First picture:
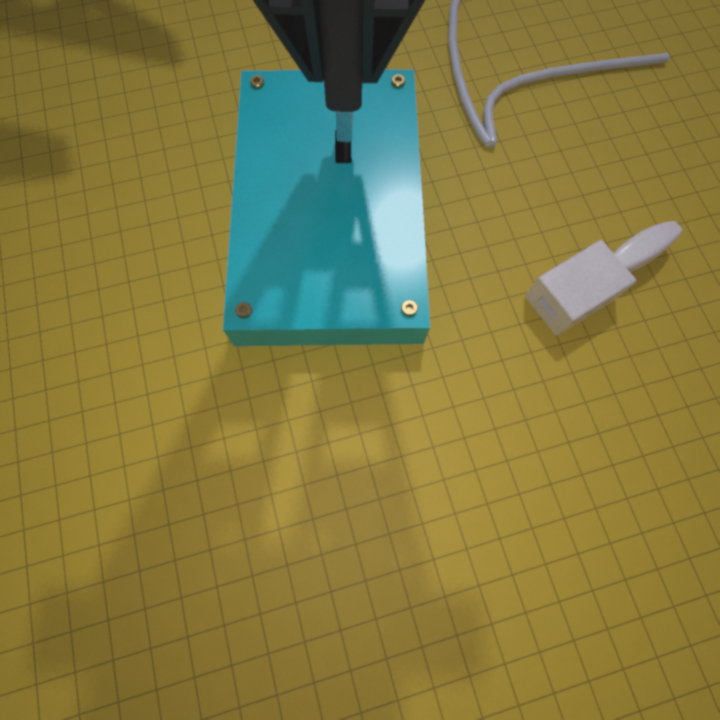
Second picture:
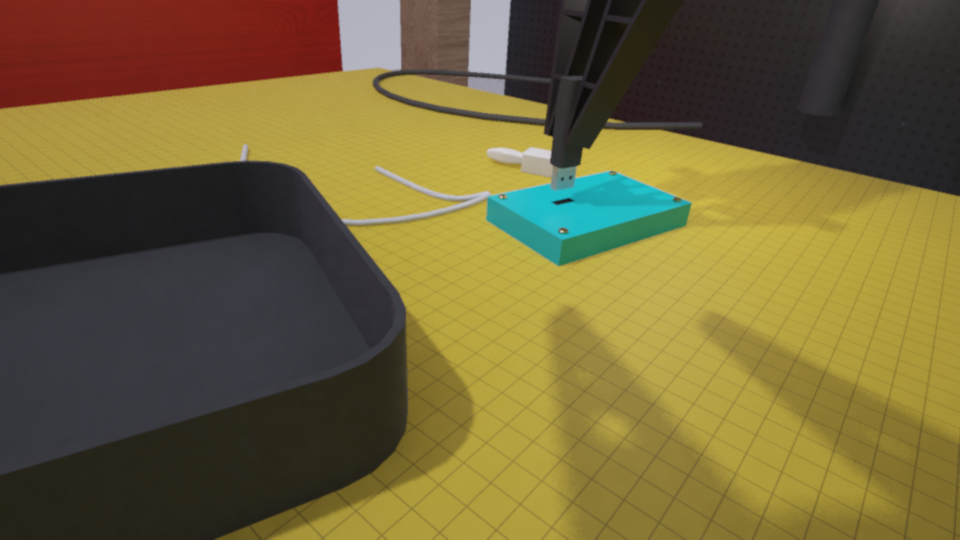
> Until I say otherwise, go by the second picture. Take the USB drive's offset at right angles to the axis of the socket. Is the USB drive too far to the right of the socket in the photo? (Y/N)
N
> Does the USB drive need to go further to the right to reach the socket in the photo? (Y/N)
Y
